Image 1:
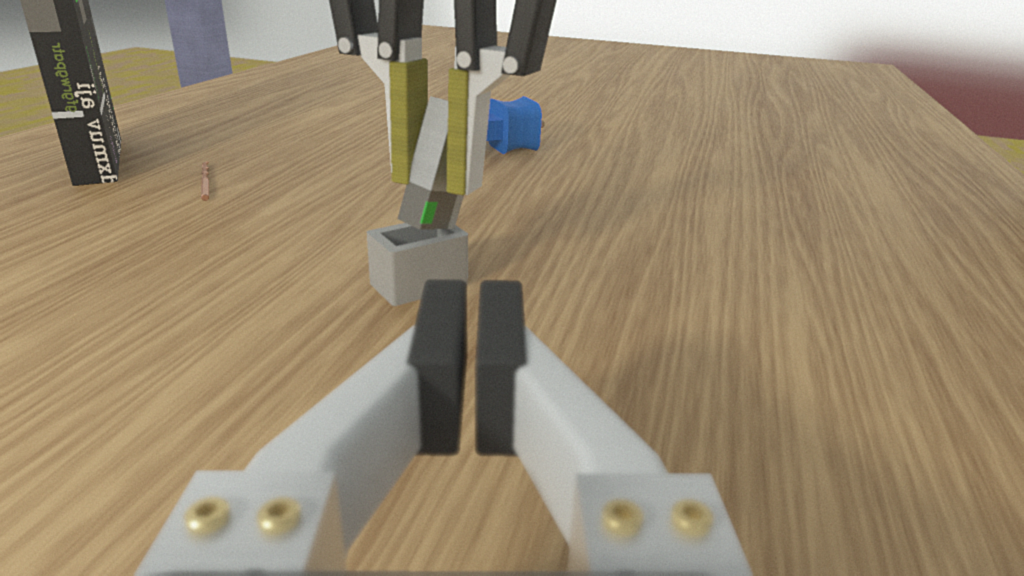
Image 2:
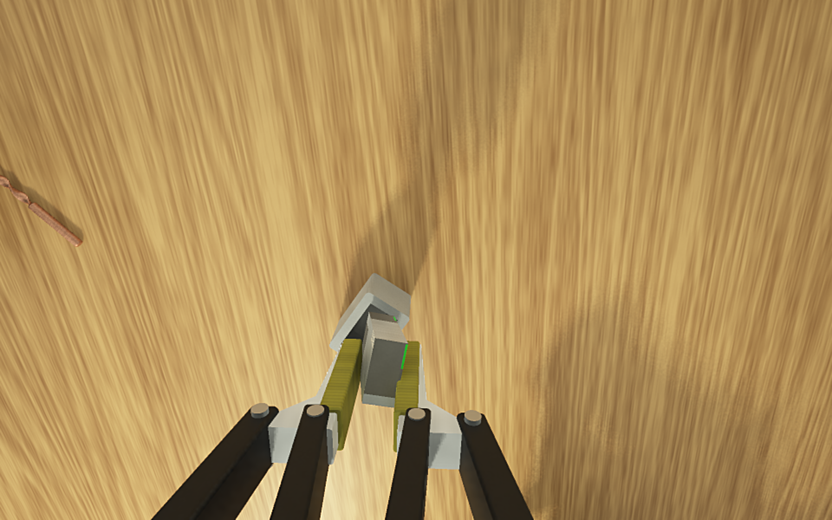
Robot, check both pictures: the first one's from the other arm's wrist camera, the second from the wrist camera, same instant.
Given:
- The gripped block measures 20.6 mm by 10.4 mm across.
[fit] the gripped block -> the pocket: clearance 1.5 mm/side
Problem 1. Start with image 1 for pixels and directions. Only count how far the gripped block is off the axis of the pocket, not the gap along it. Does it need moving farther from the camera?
Yes.

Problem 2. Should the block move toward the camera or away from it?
away

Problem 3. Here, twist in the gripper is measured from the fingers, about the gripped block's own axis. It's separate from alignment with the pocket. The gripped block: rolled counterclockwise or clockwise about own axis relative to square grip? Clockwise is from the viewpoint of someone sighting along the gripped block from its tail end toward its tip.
clockwise

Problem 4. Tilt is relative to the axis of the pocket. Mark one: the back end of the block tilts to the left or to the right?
right

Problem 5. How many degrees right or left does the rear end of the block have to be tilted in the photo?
16° left.

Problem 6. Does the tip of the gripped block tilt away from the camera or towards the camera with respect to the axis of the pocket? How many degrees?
towards, 10 degrees

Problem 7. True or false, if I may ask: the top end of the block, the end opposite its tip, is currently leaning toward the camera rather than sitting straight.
False

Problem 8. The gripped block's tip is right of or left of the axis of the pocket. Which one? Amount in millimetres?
right, 3.2 mm

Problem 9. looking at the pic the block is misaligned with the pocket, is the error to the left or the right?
to the right

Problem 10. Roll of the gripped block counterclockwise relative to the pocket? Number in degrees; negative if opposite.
22

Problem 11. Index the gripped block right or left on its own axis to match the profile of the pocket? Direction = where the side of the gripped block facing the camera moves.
left

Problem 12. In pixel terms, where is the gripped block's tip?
(426,224)

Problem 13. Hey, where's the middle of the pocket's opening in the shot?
(417,232)

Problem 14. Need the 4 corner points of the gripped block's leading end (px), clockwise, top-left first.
(397,219), (432,218), (454,228), (419,229)

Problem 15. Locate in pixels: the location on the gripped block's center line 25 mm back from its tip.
(445,156)

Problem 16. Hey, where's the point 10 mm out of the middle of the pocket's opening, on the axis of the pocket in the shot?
(416,206)

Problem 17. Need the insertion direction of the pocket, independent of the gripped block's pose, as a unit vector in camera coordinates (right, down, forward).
[-0.04, 0.88, 0.47]

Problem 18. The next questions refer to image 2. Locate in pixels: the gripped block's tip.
(376,338)

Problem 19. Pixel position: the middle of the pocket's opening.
(368,332)

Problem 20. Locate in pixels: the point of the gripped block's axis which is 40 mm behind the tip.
(384,370)

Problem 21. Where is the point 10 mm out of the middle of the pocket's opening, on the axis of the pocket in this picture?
(365,345)

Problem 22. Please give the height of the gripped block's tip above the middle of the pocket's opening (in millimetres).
4.2 mm

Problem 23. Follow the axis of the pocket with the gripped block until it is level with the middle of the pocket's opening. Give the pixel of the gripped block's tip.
(377,333)

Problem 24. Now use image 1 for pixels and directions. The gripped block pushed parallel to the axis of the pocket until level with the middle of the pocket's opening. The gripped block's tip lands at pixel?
(426,234)

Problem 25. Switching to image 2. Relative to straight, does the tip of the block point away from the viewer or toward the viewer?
away

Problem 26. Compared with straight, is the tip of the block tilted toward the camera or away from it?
The tip is tilted 18° away from the camera.
